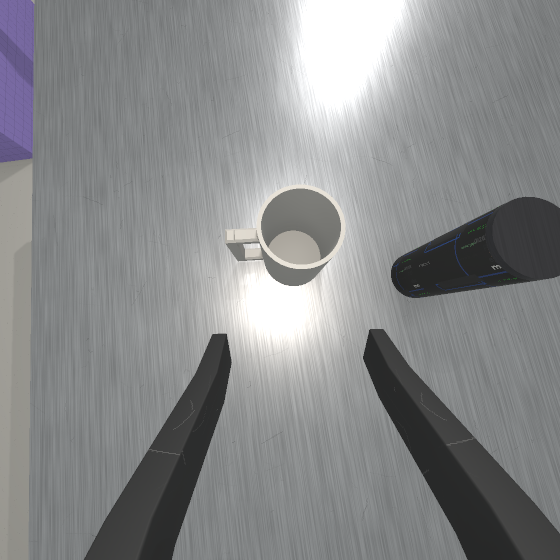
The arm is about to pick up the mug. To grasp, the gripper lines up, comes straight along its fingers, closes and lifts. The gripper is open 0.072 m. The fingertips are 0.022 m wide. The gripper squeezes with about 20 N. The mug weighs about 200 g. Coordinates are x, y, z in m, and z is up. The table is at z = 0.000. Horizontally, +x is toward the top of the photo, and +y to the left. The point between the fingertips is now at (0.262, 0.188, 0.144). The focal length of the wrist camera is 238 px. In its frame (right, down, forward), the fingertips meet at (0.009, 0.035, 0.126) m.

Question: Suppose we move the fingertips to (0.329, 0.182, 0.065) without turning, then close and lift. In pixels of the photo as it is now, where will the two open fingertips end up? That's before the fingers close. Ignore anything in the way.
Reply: (257, 259) and (337, 257)

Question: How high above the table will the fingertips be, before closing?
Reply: 0.065 m

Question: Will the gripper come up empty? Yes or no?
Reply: No

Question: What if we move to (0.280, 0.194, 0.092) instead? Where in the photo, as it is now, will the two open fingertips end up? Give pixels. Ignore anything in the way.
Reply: (236, 314) and (331, 311)

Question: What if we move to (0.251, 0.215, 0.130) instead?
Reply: (187, 365) and (312, 361)

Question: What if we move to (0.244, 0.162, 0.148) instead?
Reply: (278, 387) and (423, 382)

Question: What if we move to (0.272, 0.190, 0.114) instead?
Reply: (235, 326) and (345, 323)
